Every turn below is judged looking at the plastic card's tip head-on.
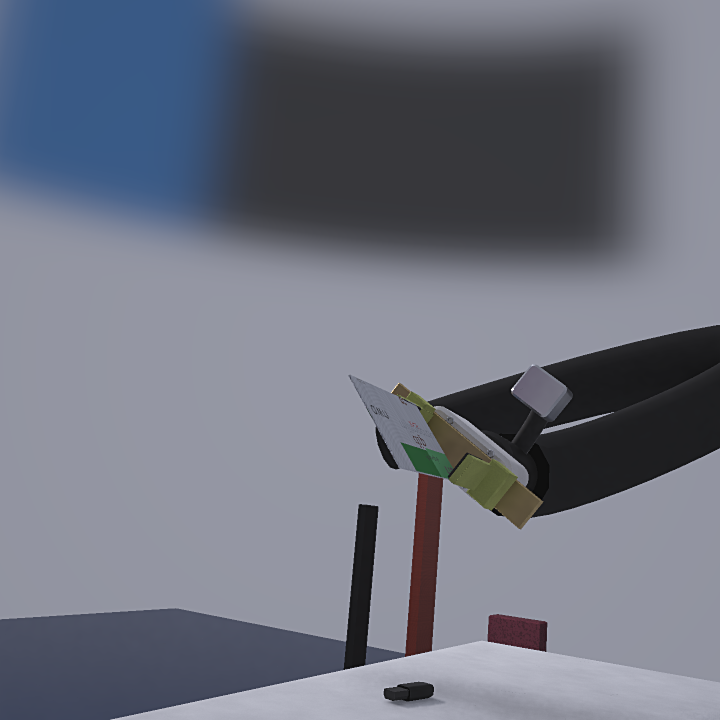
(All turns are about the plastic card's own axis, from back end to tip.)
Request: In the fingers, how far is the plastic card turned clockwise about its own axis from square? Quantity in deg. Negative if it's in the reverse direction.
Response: 19
